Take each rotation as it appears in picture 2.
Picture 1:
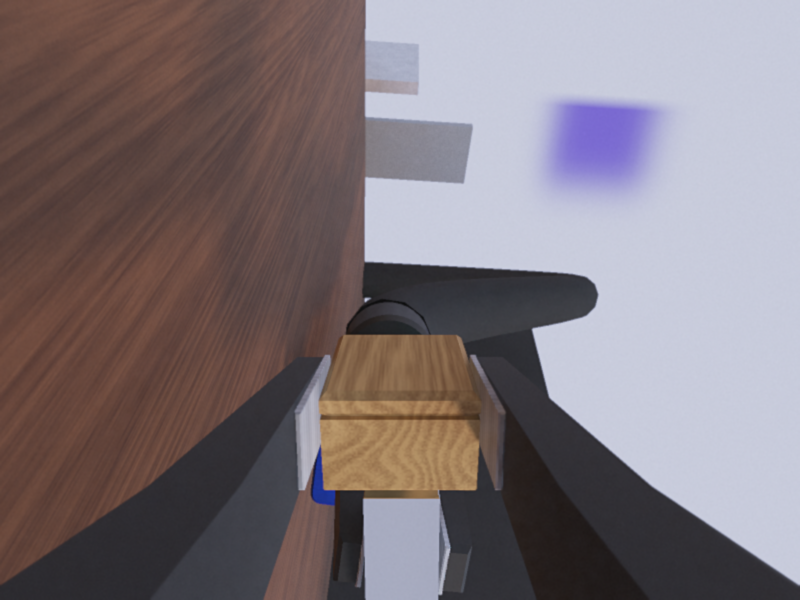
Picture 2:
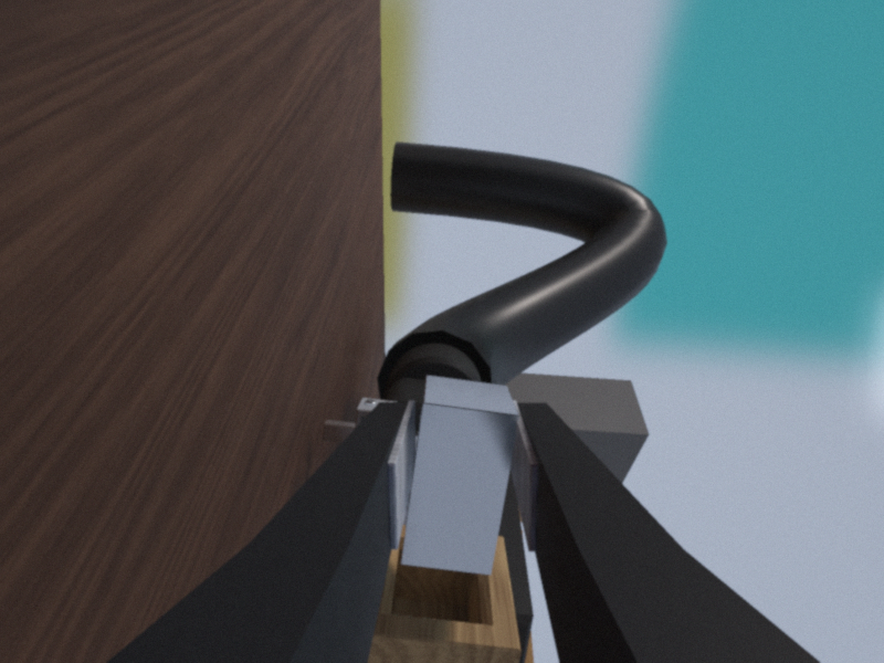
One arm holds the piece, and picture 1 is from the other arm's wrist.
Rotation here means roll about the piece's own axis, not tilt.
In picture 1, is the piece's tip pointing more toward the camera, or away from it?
toward

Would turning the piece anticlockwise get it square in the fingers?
no

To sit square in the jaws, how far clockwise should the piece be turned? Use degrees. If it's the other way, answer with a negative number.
2.3
